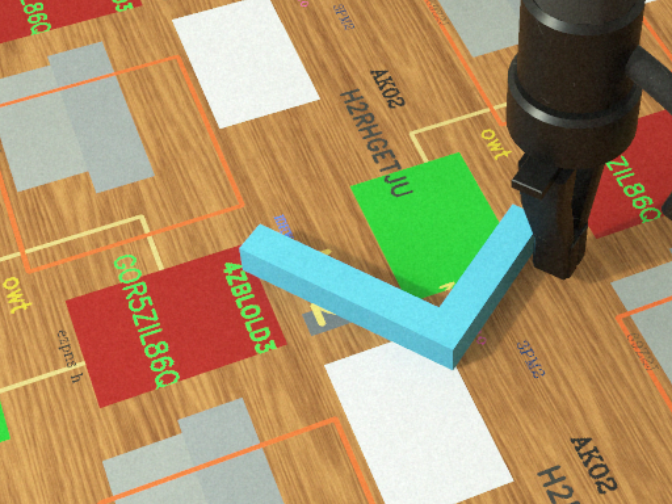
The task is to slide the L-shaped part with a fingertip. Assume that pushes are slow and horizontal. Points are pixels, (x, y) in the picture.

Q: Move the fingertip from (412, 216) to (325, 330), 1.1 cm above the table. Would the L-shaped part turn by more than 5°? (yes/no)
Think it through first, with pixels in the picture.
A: In the picture, it goes mostly down.
The center of mass is at (407, 286).
The push's line passes left of the center of mass.
Pushing down, left of the center of mass, turns it counterclockwise.
Answer: yes
